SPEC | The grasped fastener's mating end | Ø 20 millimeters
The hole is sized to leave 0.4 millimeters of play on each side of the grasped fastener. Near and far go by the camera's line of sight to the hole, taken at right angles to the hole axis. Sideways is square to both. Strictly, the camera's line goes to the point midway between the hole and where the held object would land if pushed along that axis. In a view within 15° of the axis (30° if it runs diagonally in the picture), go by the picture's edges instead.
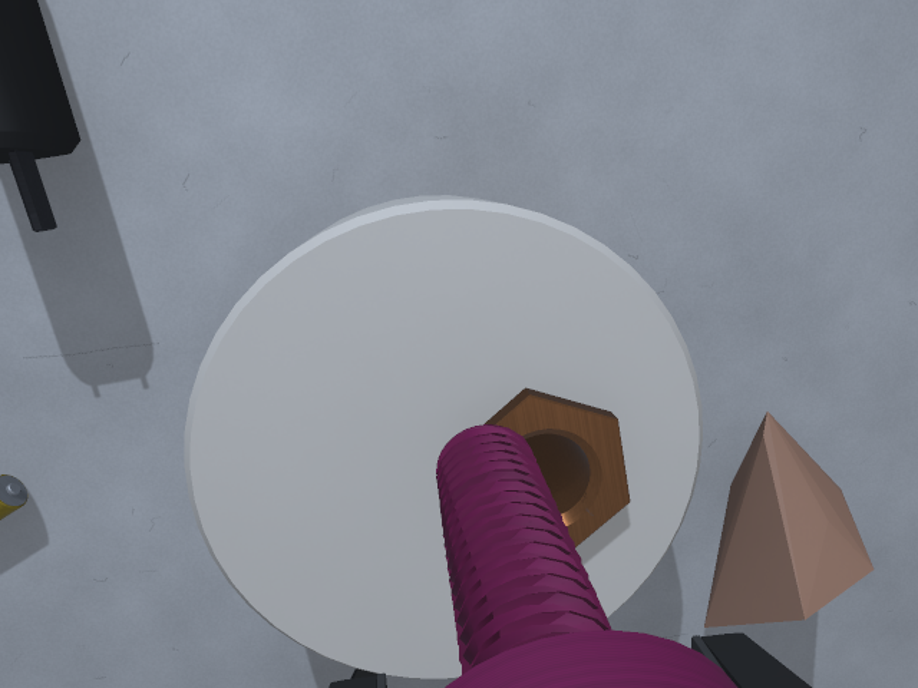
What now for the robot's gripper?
Tilt the grasped fastener's rear end 4° to the near side, pivoting on its leading end. Shift the grasped fastener 11 mm right and 14 mm to the far side. Then push it straight in.

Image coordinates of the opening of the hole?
(546, 481)

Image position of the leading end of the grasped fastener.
(484, 467)

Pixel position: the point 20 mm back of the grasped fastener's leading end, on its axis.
(502, 528)

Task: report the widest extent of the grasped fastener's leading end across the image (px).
91

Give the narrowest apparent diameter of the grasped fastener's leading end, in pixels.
79

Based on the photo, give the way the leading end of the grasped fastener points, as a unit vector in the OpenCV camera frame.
[-0.11, -0.32, 0.94]

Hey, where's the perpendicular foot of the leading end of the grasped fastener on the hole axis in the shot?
(557, 503)

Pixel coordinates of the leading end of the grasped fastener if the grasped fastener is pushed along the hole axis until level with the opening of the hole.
(478, 446)
